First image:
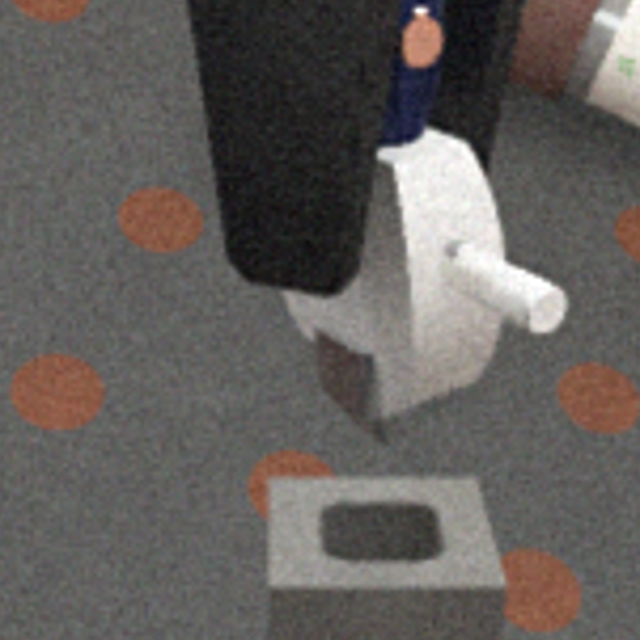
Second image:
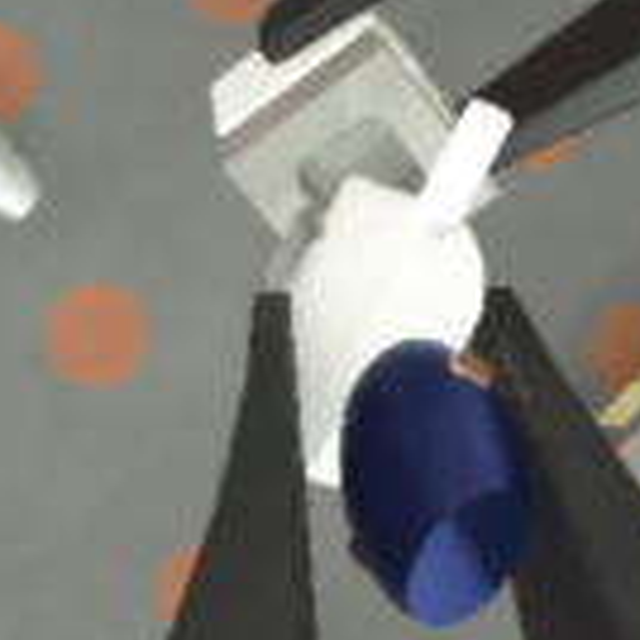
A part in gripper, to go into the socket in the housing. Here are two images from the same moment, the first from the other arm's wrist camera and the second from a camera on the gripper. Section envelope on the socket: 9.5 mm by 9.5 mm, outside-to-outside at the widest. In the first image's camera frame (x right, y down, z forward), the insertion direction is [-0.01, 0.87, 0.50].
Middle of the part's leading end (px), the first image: [391, 427]
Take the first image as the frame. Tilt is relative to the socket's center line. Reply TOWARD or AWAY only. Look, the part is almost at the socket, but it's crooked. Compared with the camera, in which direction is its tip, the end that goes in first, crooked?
AWAY
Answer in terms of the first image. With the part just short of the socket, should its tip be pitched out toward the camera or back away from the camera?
Out toward the camera
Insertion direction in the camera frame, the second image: [-0.06, -0.35, 0.93]
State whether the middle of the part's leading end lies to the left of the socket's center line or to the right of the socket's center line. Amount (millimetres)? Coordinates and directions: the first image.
Right, 0.5 mm
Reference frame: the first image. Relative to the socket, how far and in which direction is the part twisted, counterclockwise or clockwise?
It's twisted 28.0° counterclockwise.
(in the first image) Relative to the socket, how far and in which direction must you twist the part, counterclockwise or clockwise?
Twist it 28.0° clockwise.
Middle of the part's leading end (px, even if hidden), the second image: [317, 237]
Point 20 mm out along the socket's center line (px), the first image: [391, 293]
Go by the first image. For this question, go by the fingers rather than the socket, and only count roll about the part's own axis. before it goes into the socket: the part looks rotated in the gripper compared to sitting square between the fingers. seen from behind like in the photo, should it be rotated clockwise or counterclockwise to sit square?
counterclockwise
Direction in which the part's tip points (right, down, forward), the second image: [-0.18, -0.40, 0.90]
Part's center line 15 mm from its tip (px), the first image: [377, 254]
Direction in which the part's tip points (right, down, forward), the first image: [0.11, 0.83, 0.55]
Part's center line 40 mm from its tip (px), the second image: [457, 535]
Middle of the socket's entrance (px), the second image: [362, 180]
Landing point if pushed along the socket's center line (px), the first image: [387, 498]
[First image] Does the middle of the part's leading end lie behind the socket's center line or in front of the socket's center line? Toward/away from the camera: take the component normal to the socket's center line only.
Behind
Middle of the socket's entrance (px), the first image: [380, 529]
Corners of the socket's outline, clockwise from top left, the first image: [318, 500], [432, 501], [445, 559], [323, 559]
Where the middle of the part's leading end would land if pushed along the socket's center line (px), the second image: [309, 206]
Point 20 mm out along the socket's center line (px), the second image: [396, 280]
